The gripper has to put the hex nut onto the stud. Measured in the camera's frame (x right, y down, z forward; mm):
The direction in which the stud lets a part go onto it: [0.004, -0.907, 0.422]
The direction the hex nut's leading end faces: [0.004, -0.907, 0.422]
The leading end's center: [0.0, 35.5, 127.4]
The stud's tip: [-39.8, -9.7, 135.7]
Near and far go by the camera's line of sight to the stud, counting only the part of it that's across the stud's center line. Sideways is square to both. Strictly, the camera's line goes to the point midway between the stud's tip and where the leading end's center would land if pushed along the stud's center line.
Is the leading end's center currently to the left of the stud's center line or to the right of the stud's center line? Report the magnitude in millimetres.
Right, 41.3 mm
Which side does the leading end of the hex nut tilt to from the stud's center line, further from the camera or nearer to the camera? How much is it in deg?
0°
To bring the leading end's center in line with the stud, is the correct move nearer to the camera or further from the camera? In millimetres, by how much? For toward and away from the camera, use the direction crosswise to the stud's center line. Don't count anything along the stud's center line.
Nearer, 5.1 mm
